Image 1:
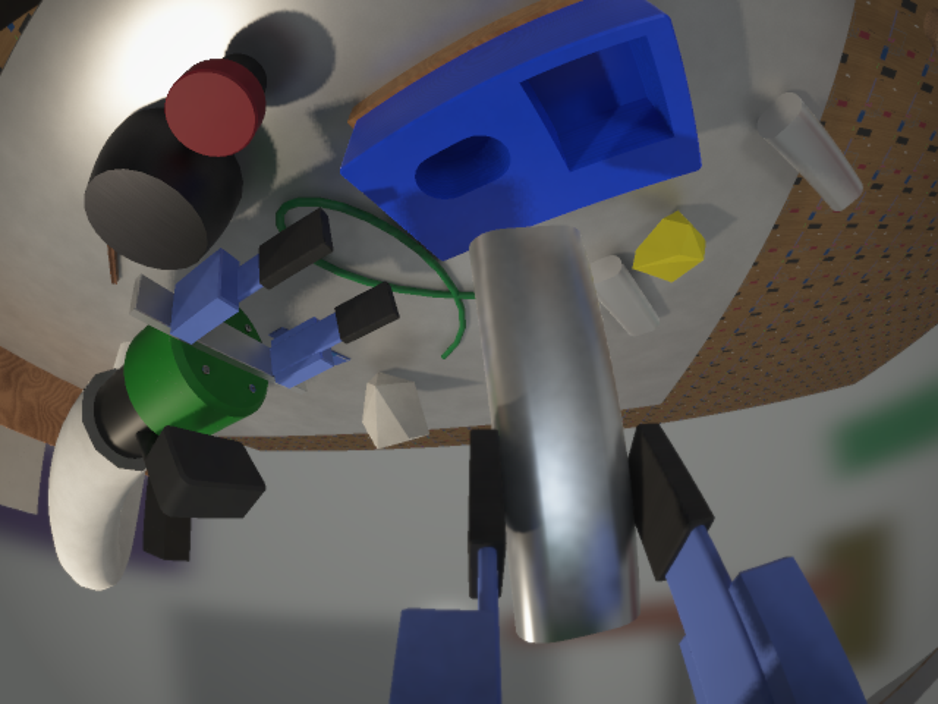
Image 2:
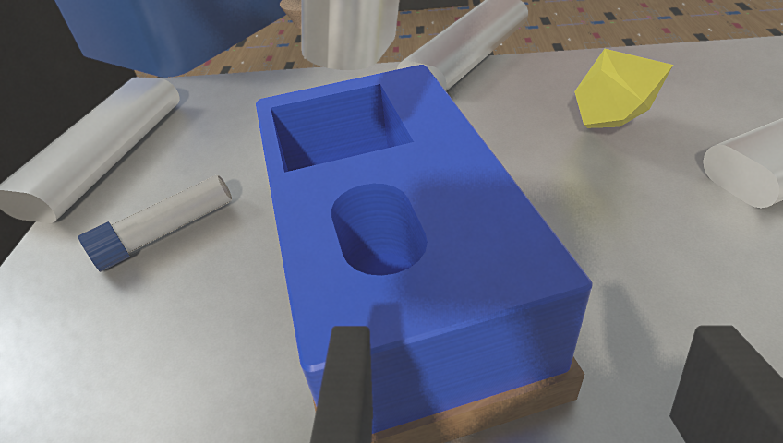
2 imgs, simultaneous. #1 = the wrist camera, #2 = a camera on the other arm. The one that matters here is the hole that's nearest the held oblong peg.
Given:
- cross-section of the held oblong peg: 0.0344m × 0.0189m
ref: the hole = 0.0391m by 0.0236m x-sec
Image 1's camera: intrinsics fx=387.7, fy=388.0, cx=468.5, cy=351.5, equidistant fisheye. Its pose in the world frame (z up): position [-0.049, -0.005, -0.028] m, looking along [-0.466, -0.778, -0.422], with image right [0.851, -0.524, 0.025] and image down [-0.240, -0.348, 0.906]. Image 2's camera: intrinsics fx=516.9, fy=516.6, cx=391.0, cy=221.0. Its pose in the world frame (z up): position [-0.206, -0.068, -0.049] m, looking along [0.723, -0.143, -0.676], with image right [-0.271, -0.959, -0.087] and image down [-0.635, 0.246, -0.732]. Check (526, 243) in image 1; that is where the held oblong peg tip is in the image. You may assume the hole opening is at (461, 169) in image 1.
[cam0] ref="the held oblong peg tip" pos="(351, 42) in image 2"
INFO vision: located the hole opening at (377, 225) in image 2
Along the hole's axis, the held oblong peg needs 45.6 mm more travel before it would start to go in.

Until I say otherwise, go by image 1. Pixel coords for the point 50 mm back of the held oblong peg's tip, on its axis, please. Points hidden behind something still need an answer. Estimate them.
(556, 413)
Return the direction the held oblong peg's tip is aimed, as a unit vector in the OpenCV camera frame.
[-0.12, -0.96, 0.25]
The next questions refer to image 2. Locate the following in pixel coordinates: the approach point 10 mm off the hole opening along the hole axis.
(373, 198)
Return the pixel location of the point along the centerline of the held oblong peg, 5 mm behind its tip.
(352, 22)
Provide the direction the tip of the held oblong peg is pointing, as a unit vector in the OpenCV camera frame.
[-0.11, 0.76, 0.64]
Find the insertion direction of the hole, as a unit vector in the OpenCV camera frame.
[0.09, 0.73, 0.68]
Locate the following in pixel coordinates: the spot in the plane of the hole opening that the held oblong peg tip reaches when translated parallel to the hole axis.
(371, 182)
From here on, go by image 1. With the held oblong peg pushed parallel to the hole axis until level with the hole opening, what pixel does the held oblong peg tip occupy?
(511, 153)
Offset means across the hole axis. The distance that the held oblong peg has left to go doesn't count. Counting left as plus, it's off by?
-19.2 mm
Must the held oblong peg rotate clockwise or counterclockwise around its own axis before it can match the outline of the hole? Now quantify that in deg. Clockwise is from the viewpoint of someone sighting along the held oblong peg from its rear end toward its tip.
Counterclockwise, 31°
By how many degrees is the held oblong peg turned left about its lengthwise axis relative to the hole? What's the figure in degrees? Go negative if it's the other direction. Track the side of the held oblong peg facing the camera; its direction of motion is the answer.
-31
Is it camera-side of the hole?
Yes.
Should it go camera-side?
No.
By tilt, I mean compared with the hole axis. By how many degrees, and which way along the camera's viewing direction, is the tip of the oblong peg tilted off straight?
11° toward the camera
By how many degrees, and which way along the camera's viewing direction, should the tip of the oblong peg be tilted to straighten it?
11° away from the camera
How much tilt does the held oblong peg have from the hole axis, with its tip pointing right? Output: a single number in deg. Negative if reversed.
-4
